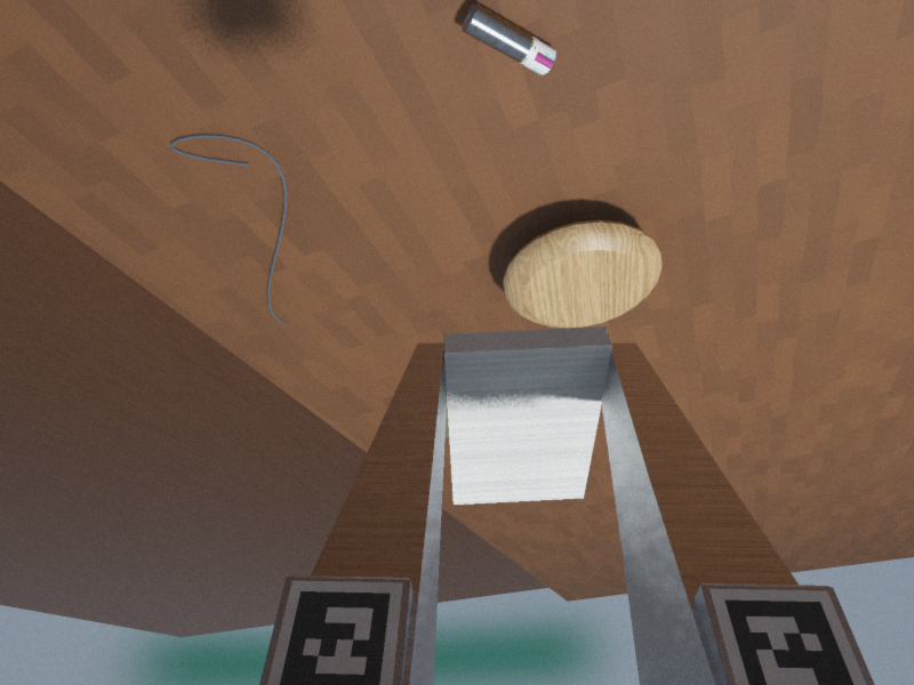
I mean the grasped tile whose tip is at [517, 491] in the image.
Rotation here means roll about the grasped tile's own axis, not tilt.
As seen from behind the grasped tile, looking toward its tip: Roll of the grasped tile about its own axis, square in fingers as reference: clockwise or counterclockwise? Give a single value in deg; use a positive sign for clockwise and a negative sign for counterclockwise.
-4
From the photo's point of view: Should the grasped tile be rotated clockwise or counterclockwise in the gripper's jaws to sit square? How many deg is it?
4 deg clockwise
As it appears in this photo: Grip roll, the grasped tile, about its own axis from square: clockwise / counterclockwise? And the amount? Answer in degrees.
4 deg counterclockwise
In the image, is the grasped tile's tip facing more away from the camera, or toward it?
away
